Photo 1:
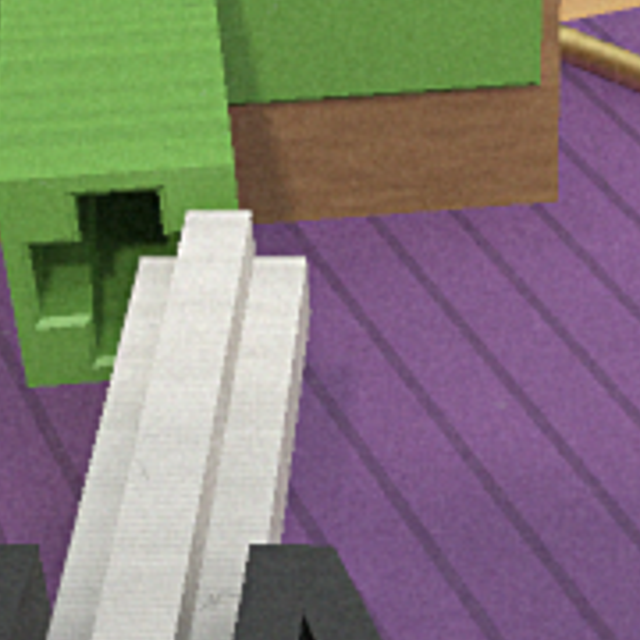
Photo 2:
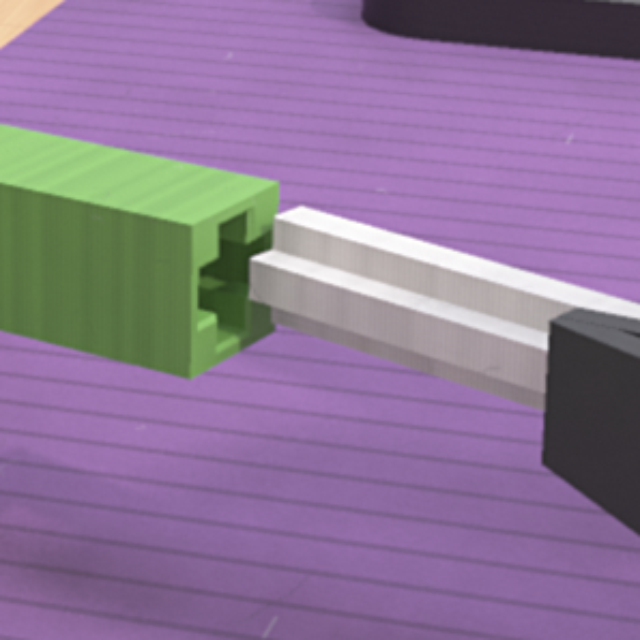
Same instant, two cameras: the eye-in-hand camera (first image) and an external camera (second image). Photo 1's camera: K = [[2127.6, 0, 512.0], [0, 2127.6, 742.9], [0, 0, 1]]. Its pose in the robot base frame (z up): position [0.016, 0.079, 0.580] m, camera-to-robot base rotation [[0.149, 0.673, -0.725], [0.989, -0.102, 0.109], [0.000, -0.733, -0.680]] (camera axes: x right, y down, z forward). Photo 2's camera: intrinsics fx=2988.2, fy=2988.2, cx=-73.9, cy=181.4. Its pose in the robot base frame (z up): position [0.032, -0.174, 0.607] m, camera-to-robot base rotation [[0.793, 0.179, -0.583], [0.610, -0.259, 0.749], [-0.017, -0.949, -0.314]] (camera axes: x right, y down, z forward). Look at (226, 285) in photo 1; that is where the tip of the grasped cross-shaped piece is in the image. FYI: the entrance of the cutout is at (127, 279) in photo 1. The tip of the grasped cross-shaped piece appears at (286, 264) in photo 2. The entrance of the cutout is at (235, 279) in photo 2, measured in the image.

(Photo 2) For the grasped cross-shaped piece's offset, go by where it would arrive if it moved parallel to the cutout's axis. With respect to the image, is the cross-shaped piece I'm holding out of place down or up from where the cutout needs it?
up
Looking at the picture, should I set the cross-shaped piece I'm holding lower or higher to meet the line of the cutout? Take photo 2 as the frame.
lower
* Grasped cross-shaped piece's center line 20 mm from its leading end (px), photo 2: (443, 312)
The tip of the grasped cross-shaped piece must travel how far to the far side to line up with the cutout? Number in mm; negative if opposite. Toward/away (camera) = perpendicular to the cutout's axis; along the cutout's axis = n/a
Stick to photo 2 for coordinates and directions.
-6
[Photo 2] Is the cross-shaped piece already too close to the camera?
No
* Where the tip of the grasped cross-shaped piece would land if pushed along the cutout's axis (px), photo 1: (225, 271)
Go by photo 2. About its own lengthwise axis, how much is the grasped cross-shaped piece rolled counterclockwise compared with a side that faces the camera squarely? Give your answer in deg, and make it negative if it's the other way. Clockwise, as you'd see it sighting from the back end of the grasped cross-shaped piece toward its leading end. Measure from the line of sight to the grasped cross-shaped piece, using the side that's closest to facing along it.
25
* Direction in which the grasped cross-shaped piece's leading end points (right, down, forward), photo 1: [0.00, -0.68, 0.73]
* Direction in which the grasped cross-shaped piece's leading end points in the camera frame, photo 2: [-0.69, -0.22, 0.69]
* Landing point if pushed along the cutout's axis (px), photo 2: (270, 261)
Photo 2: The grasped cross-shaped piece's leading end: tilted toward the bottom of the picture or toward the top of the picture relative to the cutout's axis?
Up
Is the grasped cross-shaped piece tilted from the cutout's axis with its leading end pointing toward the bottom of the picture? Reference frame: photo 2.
No
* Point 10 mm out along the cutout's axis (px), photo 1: (130, 355)
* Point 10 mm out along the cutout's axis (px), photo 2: (320, 299)
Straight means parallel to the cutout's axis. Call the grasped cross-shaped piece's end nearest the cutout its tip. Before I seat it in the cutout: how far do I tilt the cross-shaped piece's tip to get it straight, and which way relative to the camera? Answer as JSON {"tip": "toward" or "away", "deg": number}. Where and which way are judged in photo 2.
{"tip": "toward", "deg": 8}
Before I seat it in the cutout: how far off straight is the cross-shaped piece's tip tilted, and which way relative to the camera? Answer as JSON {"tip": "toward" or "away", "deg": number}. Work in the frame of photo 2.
{"tip": "away", "deg": 8}
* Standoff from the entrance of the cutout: 2 mm
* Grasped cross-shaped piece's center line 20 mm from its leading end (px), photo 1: (195, 450)
